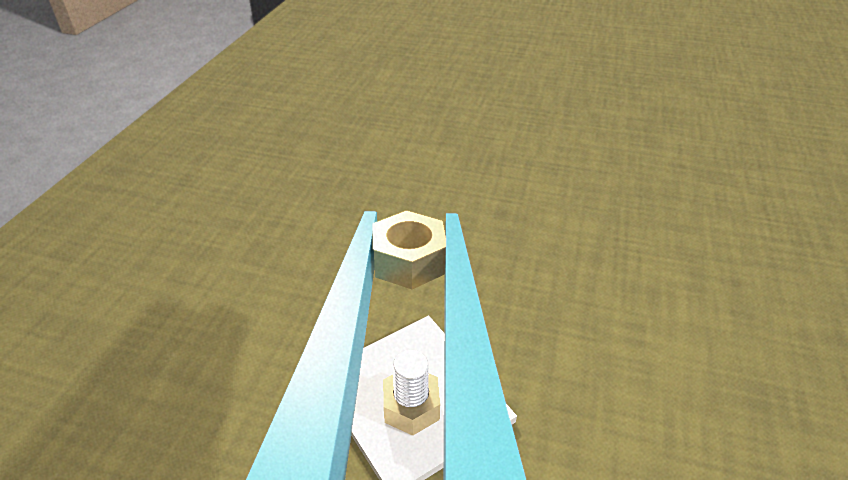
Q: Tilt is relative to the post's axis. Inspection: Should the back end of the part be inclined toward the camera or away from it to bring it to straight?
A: The back end should be inclined 3° toward the camera.
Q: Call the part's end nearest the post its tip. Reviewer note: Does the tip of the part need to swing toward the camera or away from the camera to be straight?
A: The tip needs to swing 3° away from the camera.
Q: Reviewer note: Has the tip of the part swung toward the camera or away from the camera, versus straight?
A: The tip has swung 3° toward the camera.
